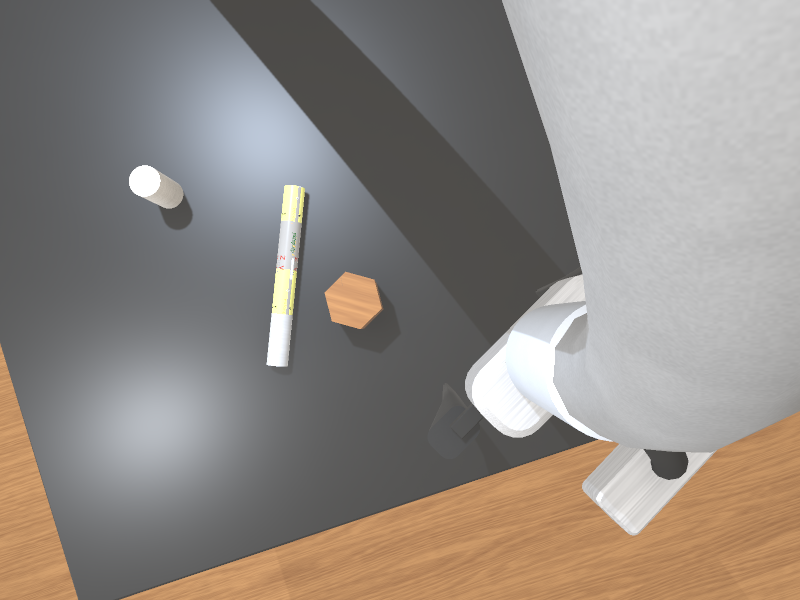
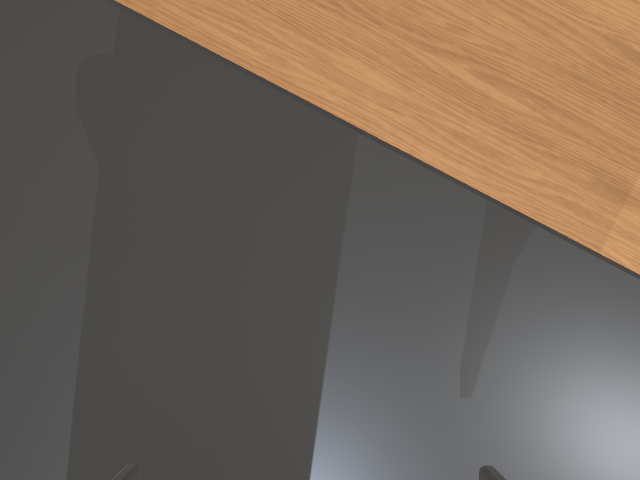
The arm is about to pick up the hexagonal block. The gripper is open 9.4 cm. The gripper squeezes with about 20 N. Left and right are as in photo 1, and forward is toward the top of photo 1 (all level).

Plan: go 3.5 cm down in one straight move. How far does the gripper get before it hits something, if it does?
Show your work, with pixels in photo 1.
Path of the gripper's tip: (495, 342) to (488, 340)
Height above the table: 2.9 cm to -0.5 cm
After 3.0 cm, a finger hits the table at (443, 379).
Answer: About 3.0 cm
